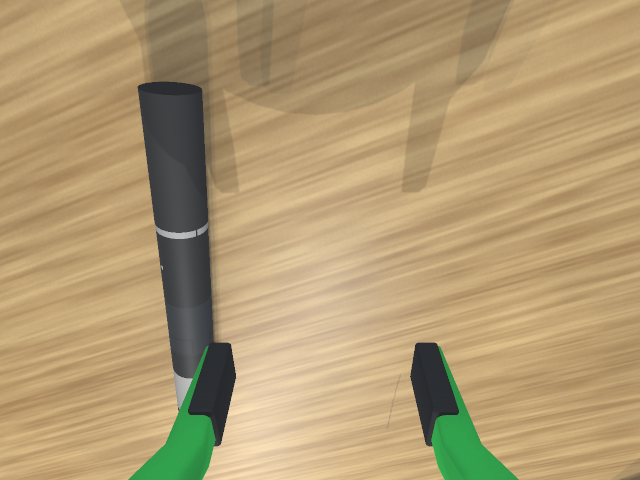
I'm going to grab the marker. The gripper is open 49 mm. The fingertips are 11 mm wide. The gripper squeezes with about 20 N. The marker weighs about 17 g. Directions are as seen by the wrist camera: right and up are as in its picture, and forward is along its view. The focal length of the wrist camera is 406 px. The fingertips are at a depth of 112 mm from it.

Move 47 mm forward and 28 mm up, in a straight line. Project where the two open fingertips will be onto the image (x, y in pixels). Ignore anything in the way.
(260, 252) and (385, 252)

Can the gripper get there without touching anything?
No.
